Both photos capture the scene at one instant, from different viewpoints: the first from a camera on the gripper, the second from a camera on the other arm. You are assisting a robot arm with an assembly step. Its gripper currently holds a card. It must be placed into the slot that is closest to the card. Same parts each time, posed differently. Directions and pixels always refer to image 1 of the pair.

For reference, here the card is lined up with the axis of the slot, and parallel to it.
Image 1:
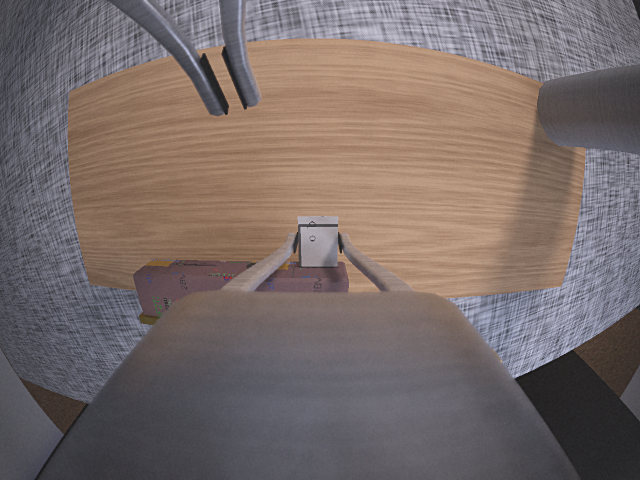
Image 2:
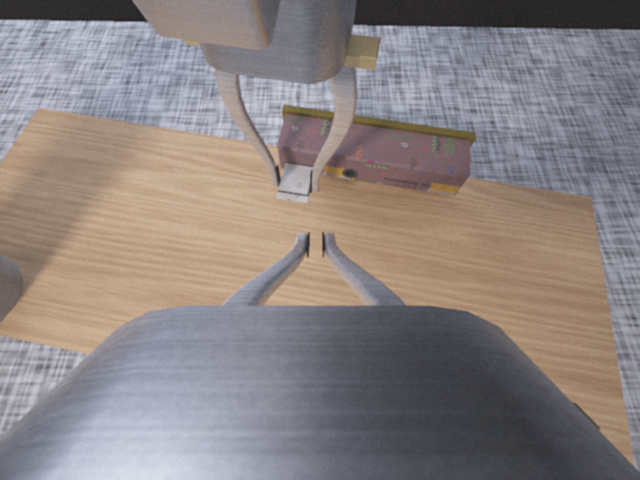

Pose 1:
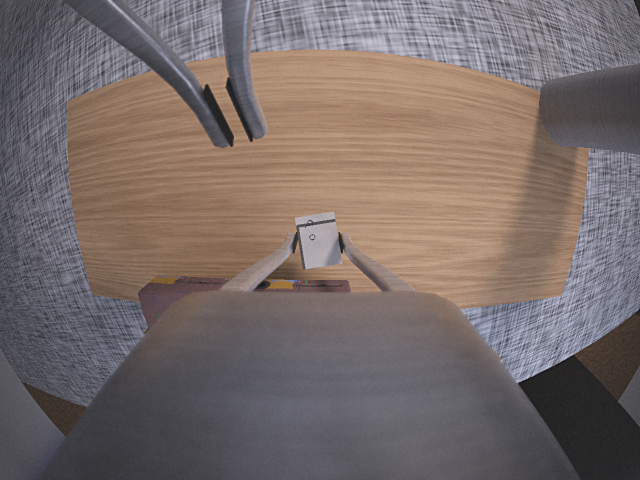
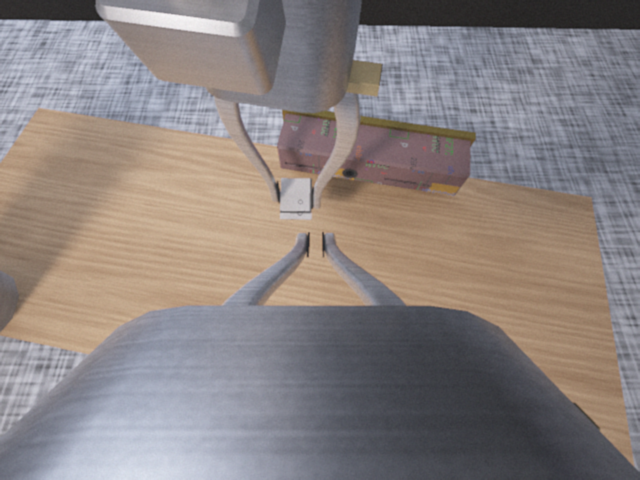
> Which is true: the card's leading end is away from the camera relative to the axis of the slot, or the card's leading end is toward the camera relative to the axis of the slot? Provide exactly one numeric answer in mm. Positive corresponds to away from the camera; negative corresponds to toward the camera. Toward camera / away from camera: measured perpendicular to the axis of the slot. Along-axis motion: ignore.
-2.3
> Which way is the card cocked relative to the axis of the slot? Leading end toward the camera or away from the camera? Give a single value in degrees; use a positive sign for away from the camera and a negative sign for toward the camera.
-17
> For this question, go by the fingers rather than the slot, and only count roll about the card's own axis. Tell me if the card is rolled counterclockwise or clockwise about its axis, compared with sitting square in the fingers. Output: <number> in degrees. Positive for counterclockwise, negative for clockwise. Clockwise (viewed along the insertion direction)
-1
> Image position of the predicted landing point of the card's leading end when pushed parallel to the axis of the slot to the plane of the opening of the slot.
[322, 287]
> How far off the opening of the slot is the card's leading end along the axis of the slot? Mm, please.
14.0 mm
